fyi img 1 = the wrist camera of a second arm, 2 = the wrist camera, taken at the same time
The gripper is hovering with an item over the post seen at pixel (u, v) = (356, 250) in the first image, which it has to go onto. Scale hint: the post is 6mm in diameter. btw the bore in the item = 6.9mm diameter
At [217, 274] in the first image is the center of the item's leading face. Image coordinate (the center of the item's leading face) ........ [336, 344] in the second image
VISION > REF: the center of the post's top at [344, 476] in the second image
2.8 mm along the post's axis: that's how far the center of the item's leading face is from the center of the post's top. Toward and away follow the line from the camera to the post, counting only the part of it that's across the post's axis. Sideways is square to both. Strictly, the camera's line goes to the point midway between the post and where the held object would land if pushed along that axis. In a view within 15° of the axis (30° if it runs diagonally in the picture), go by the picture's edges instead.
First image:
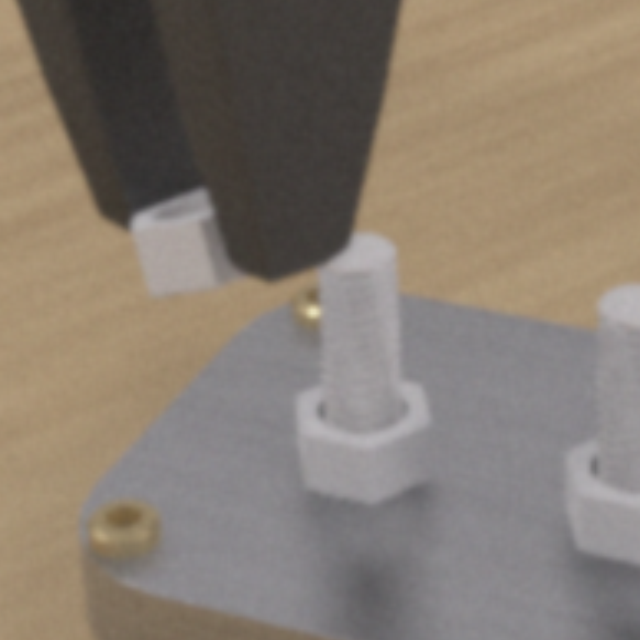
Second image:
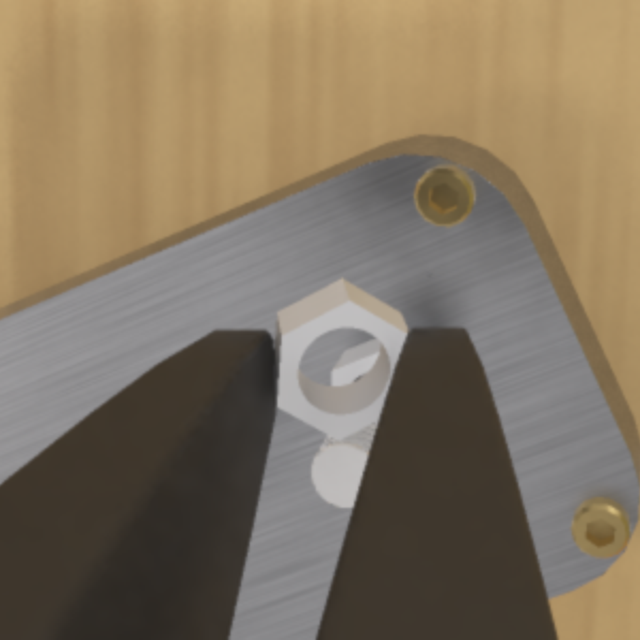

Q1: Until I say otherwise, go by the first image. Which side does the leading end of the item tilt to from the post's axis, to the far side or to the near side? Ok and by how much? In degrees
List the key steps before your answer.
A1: If it were straight, the item would be seen about 61° from end-on
It's seen about 79° from end-on
Its tail end leans 79 - 61 = 18° to the far side, so its leading end points to the near side
Answer: near side, 18 degrees

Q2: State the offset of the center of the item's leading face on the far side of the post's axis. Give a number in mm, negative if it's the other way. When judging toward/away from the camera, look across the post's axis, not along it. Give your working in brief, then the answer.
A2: The first image: leading end at [217, 274], post at [356, 250]
The second image: leading end at [336, 344], post at [344, 476]
Let g be the gap along the axis, d the offset away from the first image's camera, and s the offset to the right in the first image
s ≈ -10.1 mm
In the first image it looks -1.2 mm out along the axis: 0.88 g + 0.48 d + 0.01 s = -1.2
In the second image it looks -5.3 mm across the axis (right is positive): 0.98 d - 0.21 s = -5.3
Solving: g = 2.9 mm, d = -7.6 mm
Answer: -7.6
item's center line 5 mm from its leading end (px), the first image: [198, 206]
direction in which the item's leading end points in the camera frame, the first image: [0.26, 0.95, 0.15]
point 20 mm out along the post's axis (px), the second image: [272, 618]
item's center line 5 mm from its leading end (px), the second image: [344, 370]
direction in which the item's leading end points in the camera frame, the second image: [-0.22, -0.19, 0.96]
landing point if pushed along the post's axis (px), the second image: [345, 331]
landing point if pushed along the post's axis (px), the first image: [219, 309]
